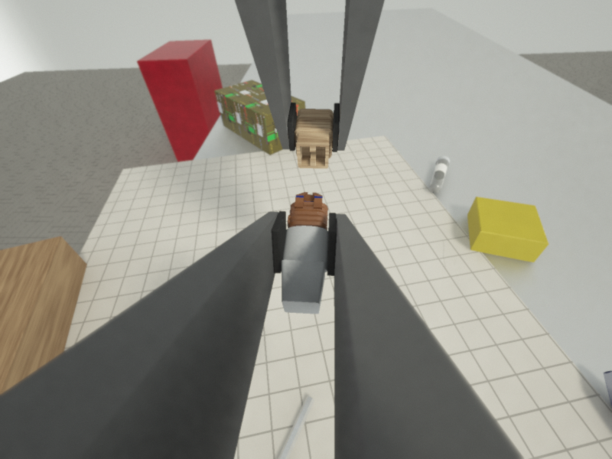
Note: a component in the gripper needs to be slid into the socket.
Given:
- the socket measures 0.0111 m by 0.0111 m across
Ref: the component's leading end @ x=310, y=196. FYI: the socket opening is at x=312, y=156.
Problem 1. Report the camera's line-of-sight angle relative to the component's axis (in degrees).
49°

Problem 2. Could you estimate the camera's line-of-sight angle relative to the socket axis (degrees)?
41°

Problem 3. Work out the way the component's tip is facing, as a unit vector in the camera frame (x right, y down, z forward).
[0.07, -0.82, 0.57]

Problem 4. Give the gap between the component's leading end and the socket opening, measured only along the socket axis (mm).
25.8 mm

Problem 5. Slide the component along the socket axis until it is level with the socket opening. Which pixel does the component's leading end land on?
x=313, y=151

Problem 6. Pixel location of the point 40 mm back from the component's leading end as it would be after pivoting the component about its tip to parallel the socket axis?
x=302, y=294

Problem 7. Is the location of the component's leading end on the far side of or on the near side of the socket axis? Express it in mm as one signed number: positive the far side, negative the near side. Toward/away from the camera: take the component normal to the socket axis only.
-2.9

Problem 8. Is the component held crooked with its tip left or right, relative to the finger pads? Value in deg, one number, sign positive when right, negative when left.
0

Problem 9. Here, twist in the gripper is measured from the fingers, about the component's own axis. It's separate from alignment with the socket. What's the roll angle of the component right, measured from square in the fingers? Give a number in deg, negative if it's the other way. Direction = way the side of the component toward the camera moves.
0

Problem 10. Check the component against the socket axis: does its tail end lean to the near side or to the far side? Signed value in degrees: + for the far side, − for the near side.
0
